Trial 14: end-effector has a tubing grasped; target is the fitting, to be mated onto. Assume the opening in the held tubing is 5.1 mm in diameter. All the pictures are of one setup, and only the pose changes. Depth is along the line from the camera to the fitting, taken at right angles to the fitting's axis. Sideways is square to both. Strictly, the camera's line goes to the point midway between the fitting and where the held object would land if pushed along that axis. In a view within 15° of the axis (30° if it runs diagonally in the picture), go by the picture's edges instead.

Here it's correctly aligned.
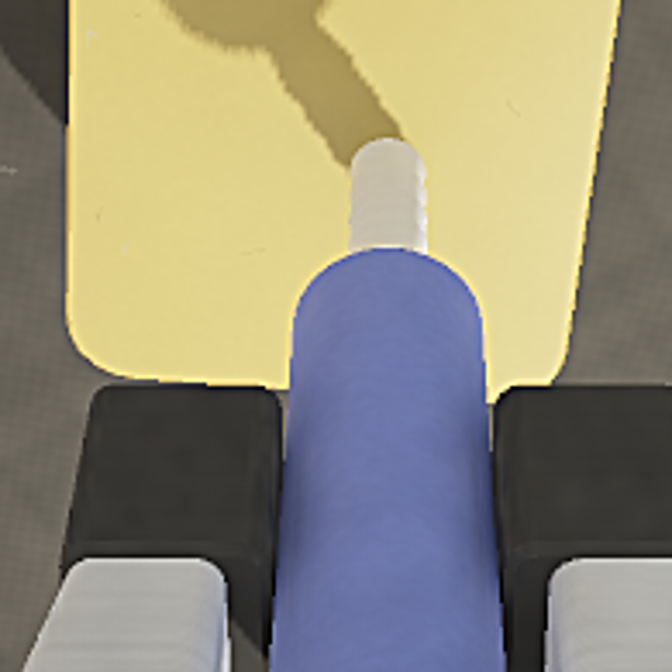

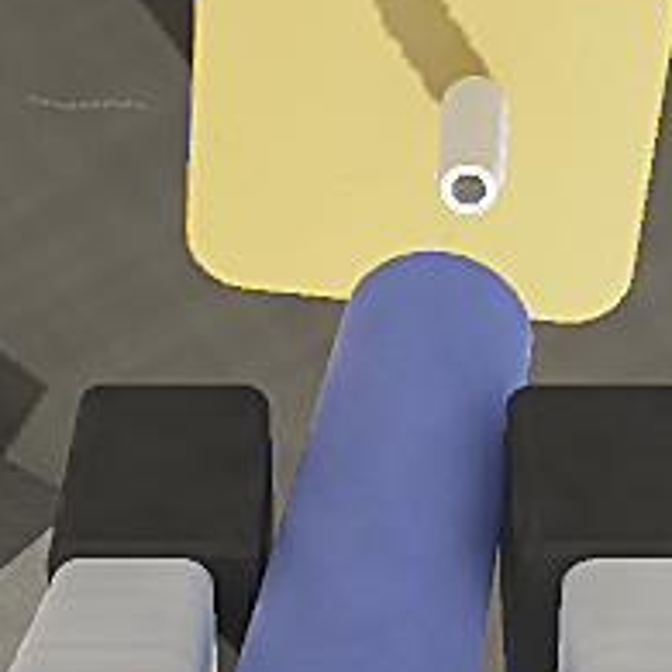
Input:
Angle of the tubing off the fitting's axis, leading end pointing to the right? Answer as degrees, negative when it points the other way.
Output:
4

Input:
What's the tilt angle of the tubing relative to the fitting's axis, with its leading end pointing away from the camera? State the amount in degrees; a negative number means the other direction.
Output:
0

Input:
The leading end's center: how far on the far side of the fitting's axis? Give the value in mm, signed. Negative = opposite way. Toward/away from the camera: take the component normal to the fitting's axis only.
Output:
-4.0
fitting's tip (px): (468, 189)
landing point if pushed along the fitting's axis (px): (456, 133)
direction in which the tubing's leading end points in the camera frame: [0.15, -0.54, 0.83]

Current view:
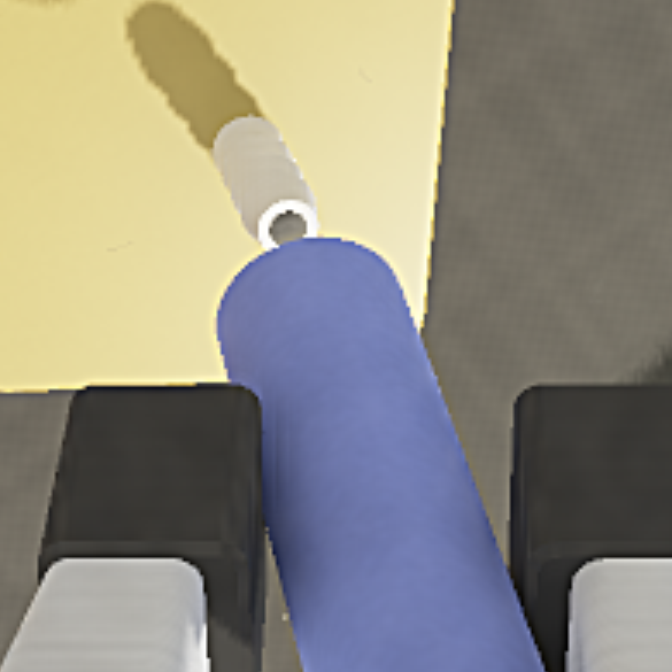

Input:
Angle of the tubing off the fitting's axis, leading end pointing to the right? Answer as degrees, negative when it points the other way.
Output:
5

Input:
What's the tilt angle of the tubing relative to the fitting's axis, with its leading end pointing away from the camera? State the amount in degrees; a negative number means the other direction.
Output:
-8
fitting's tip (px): (288, 228)
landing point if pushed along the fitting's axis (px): (269, 231)
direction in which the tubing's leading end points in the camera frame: [-0.20, -0.62, 0.76]
